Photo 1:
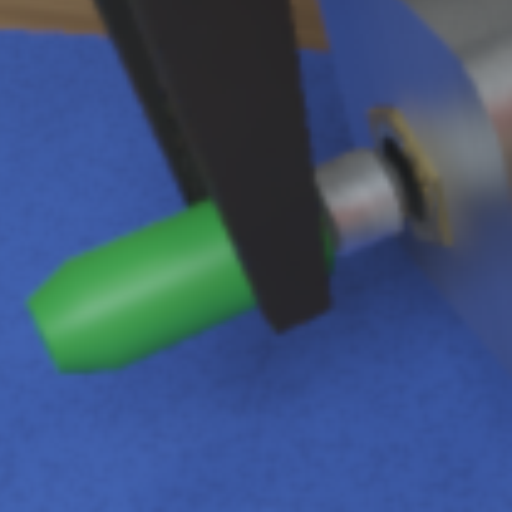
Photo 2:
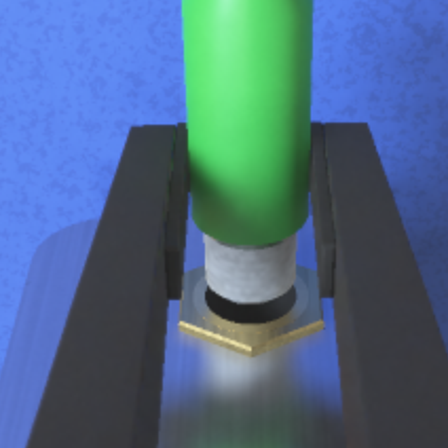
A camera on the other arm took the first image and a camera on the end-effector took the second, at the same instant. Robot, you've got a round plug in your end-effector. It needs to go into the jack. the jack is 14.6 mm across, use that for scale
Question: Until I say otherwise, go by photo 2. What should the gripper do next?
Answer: It's lined up and straight, so push it straight in.
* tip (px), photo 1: (392, 183)
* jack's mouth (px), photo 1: (404, 178)
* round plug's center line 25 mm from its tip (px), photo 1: (240, 250)
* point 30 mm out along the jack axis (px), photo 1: (221, 258)
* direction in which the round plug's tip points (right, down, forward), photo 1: [0.83, -0.39, 0.41]
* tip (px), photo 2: (250, 284)
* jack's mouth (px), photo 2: (250, 295)
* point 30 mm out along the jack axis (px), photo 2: (248, 130)
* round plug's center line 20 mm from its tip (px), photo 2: (249, 177)
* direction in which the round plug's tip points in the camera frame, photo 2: [0.02, 0.83, 0.55]
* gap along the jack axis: 2 mm
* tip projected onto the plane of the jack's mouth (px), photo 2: (251, 294)
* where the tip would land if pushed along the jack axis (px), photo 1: (404, 178)
